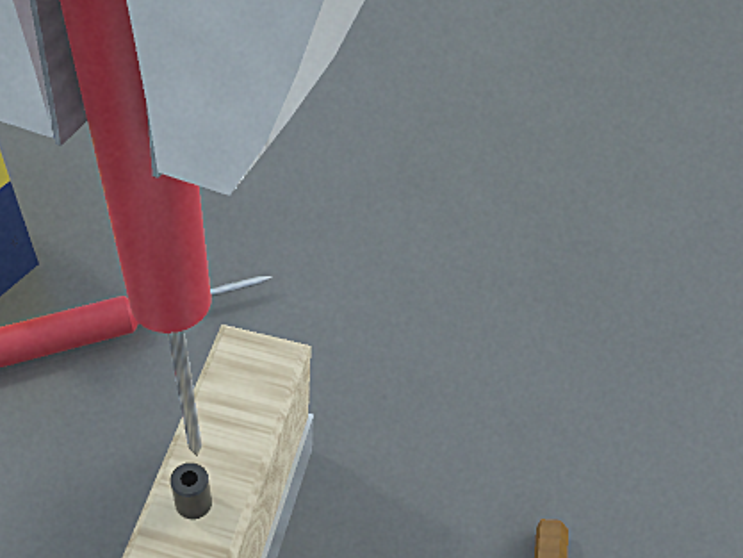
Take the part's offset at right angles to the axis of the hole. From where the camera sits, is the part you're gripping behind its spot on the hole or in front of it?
In front
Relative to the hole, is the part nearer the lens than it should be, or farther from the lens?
Nearer
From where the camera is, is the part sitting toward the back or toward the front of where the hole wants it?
front
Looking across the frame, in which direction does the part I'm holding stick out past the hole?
To the right.
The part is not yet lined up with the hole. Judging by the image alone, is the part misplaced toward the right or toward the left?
Toward the right
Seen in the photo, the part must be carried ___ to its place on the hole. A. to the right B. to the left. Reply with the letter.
B
